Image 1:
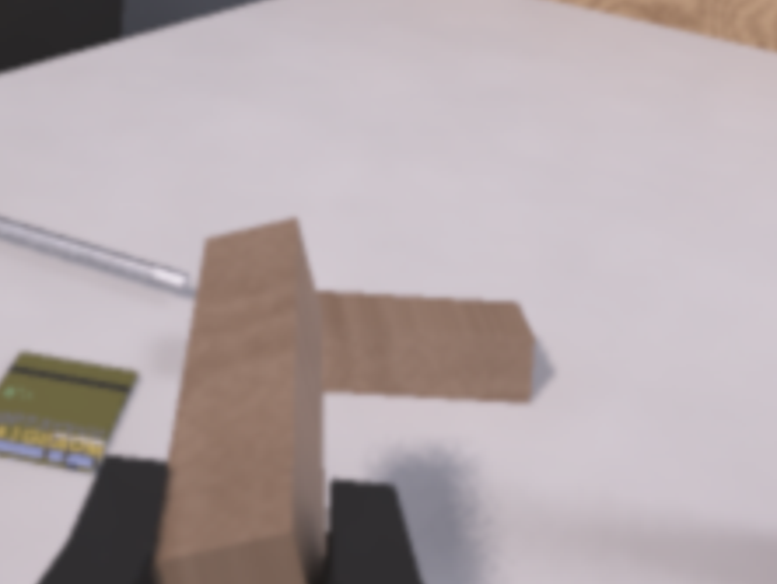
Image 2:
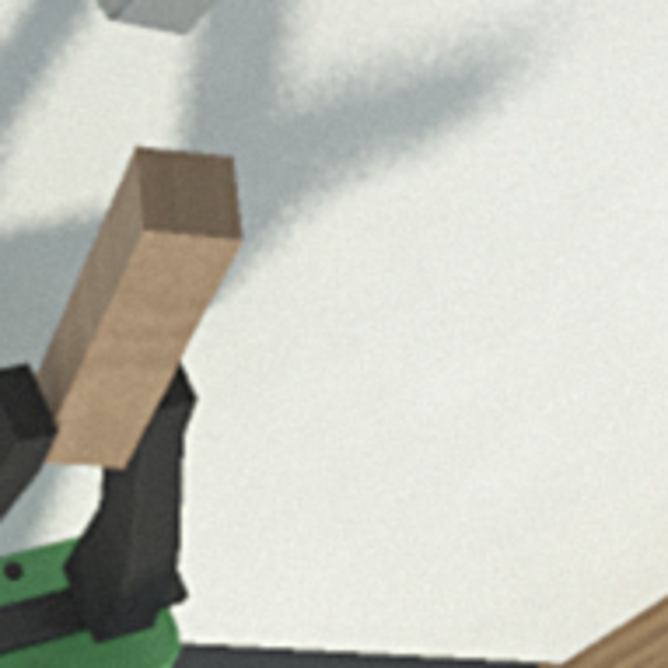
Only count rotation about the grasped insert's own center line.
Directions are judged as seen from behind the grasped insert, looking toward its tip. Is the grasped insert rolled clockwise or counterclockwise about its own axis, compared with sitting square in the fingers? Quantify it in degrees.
counterclockwise, 19°
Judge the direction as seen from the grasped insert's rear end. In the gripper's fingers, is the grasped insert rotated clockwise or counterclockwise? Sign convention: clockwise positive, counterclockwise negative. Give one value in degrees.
-19
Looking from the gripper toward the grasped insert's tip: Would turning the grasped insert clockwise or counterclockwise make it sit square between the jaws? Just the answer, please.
clockwise
